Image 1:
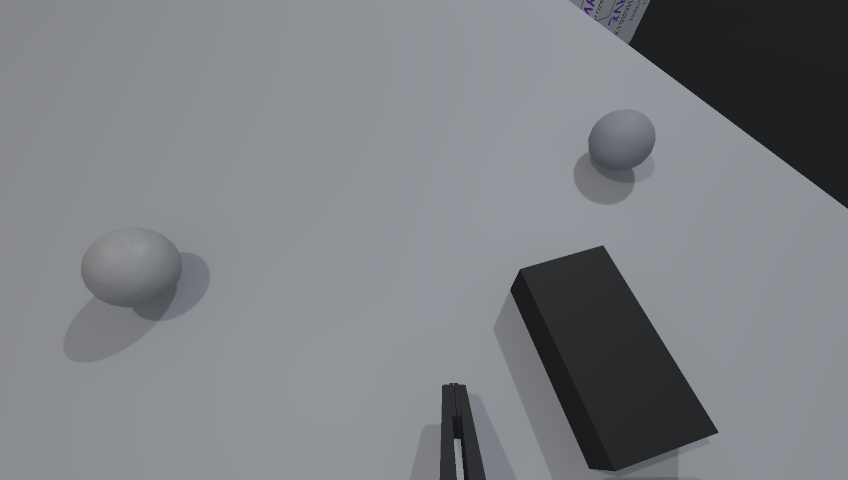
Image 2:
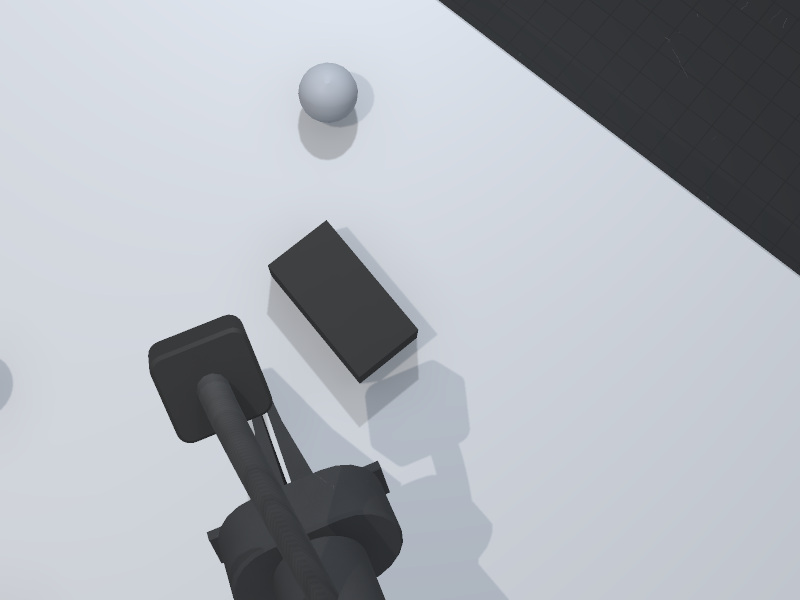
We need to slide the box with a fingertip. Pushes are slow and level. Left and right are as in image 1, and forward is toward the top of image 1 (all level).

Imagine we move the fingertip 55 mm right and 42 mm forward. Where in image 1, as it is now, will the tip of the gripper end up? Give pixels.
[562, 301]

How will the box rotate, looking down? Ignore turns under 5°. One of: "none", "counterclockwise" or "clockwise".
clockwise
